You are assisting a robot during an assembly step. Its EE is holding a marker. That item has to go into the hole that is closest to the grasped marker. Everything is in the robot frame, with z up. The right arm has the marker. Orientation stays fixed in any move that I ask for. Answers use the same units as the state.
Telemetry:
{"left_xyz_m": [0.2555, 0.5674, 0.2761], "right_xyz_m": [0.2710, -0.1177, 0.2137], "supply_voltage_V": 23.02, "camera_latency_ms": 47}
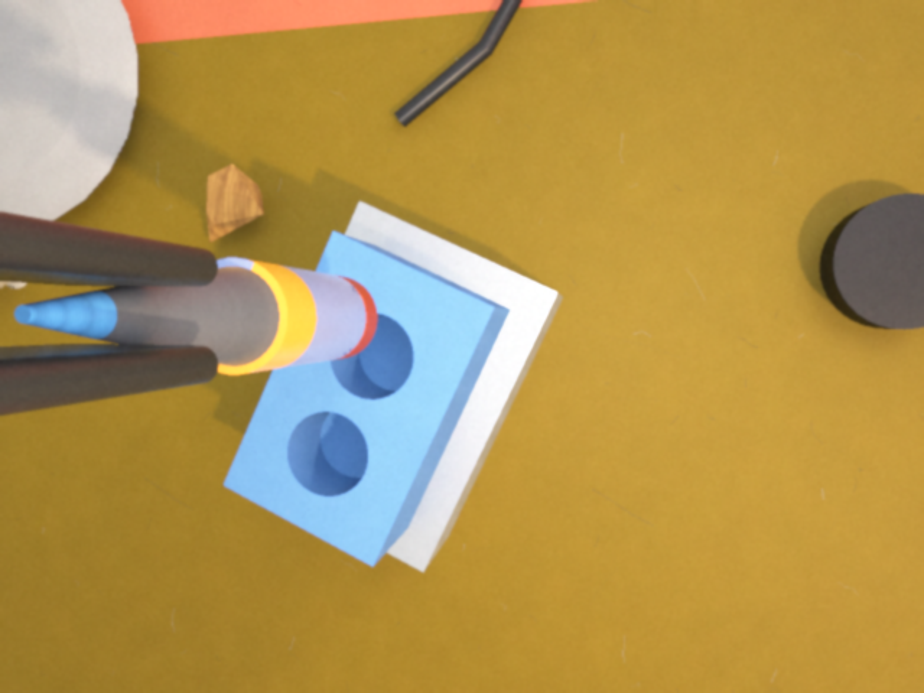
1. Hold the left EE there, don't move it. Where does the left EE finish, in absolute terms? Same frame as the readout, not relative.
[0.2555, 0.5674, 0.2761]
